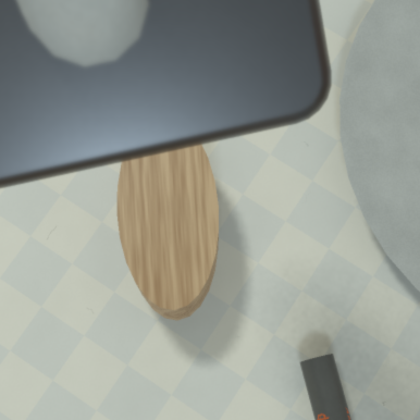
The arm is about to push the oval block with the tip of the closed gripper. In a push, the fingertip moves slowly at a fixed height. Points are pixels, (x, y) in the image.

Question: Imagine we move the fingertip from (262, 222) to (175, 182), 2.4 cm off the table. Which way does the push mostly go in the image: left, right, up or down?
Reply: left

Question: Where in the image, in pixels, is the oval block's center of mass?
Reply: (169, 218)

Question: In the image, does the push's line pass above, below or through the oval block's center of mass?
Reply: Above it

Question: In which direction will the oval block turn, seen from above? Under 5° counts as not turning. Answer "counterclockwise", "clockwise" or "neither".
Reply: counterclockwise
